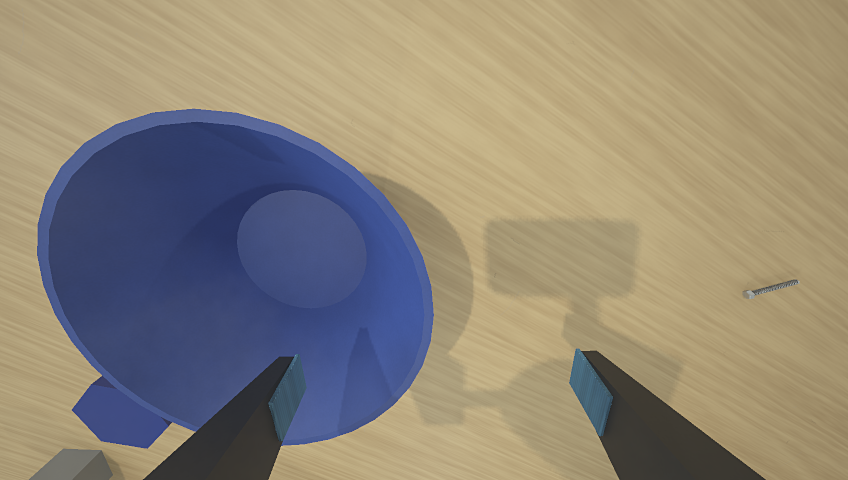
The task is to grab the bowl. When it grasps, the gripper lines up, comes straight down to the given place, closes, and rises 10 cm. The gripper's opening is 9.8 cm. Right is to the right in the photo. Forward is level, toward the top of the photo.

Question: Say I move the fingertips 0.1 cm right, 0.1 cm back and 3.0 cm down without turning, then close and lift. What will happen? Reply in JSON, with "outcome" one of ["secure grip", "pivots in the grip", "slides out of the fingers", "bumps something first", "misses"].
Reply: {"outcome": "pivots in the grip"}

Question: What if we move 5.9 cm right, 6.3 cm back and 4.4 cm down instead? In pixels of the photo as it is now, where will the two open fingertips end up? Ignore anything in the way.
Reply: (449, 398) and (619, 395)

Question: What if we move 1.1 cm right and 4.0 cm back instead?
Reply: (344, 445) and (582, 441)

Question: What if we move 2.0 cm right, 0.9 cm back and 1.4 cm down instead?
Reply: (366, 362) and (599, 358)

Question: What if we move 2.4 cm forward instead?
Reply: (293, 316) and (584, 310)
